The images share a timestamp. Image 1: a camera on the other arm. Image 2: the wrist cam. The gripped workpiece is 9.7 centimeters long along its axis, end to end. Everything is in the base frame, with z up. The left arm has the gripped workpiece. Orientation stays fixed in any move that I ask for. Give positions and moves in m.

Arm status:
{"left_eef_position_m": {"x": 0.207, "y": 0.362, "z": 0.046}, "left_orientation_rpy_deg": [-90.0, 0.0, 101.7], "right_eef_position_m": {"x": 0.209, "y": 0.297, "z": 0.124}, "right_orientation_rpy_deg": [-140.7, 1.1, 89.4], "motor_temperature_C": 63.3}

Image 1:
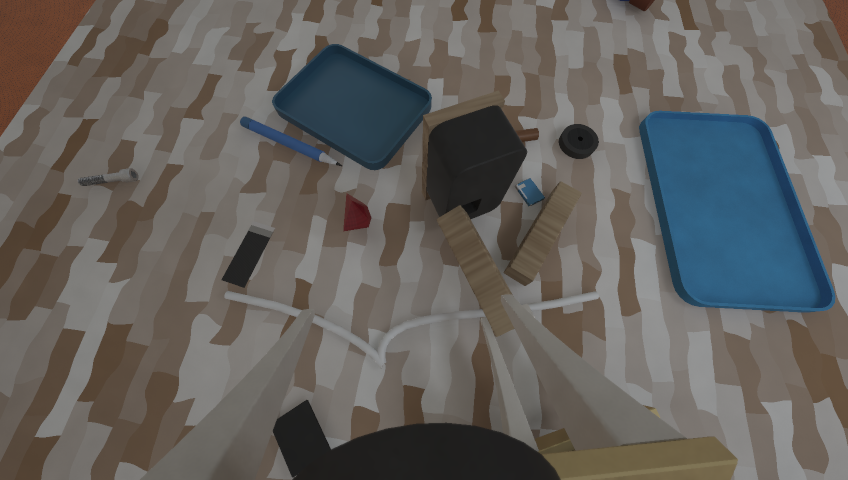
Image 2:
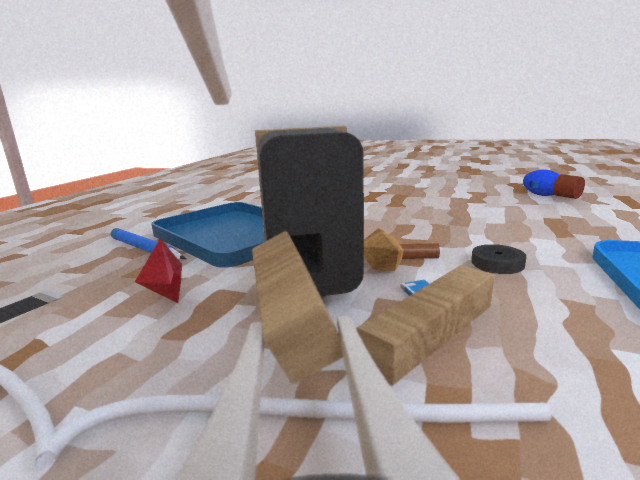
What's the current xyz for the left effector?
{"x": 0.207, "y": 0.362, "z": 0.046}

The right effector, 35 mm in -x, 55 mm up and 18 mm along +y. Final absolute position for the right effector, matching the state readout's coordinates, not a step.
{"x": 0.174, "y": 0.315, "z": 0.179}
